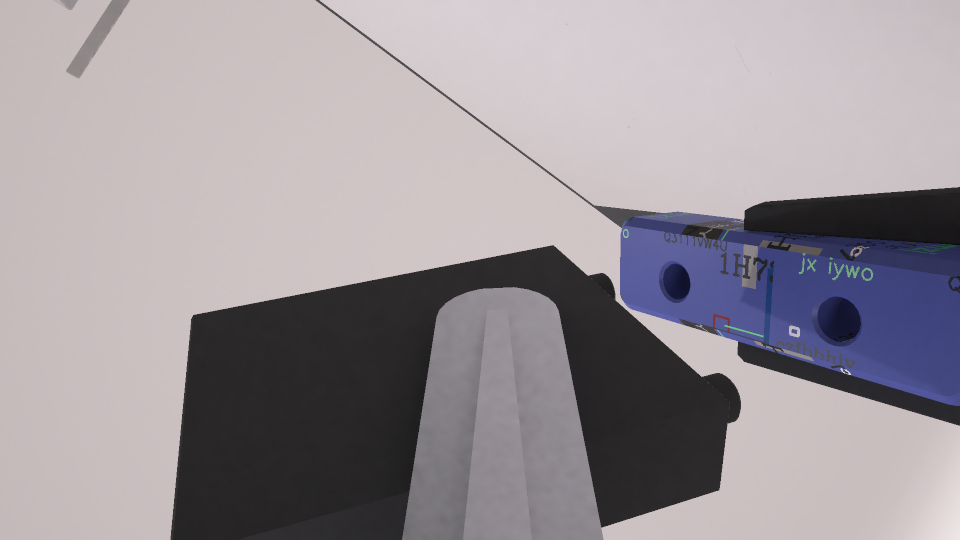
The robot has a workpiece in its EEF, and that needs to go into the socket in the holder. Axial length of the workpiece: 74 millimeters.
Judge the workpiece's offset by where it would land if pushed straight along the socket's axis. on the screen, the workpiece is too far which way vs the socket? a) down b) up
a

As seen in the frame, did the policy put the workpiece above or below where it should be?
Below

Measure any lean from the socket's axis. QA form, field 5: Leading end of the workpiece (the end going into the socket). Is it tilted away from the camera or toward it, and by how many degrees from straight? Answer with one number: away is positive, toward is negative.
-15°

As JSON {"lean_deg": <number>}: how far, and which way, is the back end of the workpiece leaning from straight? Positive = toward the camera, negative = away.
{"lean_deg": -15}

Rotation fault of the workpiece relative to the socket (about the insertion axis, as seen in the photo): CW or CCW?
CW

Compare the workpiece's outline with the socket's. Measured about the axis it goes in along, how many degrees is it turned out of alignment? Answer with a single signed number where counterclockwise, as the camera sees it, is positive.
-12 degrees

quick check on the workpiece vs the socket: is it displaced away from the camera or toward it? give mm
toward the camera, 3.2 mm

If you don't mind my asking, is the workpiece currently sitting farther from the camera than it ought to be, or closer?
closer
